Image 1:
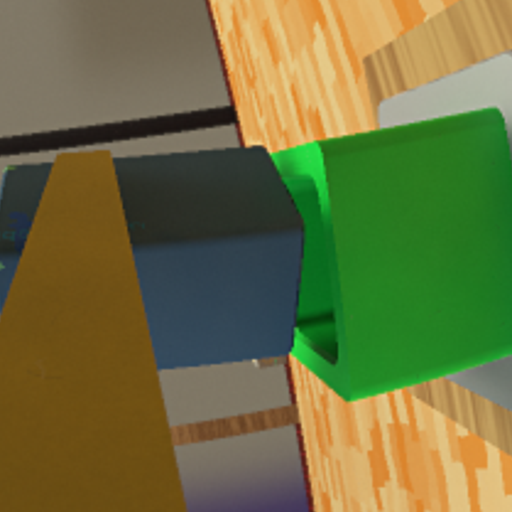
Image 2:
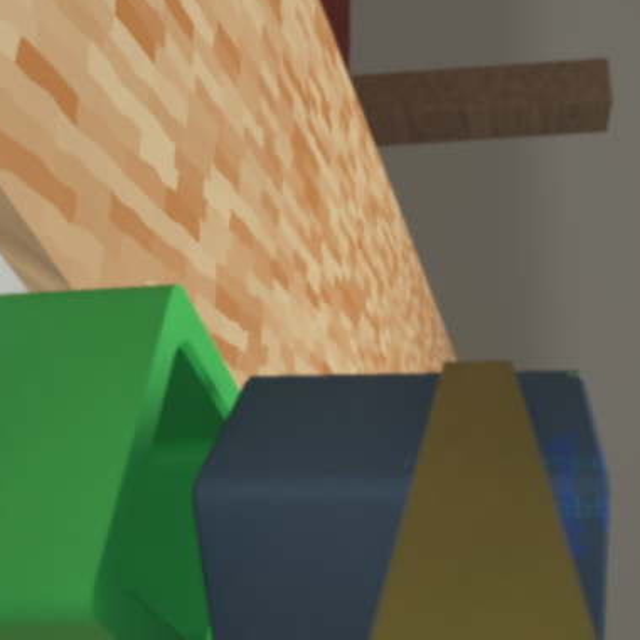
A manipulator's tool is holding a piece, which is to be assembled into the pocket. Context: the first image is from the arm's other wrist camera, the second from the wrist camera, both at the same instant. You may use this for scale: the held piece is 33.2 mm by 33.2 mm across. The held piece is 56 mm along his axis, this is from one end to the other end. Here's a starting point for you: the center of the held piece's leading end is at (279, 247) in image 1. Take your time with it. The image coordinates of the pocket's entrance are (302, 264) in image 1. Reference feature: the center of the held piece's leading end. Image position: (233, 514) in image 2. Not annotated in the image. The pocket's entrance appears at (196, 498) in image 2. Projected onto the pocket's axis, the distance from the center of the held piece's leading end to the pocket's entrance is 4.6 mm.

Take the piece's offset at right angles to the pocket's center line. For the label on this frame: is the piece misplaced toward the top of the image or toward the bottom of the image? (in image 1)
Top
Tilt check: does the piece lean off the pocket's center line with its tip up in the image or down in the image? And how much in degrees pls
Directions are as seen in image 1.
3° down
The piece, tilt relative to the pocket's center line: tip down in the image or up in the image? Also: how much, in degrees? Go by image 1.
3° down
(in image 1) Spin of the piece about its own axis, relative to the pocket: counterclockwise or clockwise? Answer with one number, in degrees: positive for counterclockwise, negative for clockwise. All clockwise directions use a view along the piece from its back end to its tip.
-31
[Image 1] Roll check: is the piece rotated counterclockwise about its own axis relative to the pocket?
no
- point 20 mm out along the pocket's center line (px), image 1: (208, 281)
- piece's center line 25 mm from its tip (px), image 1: (158, 259)
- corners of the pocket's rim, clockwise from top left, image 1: (272, 182), (314, 178), (338, 364), (291, 330)
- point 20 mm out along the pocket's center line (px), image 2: (326, 492)
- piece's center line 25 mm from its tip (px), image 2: (394, 512)
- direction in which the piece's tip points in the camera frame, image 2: [-1.00, 0.02, 0.00]
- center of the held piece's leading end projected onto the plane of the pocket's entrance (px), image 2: (204, 516)
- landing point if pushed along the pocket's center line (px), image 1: (300, 243)
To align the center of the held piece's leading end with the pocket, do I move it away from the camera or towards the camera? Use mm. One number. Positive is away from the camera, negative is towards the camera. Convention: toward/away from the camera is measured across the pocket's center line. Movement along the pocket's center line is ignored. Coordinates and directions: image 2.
-4
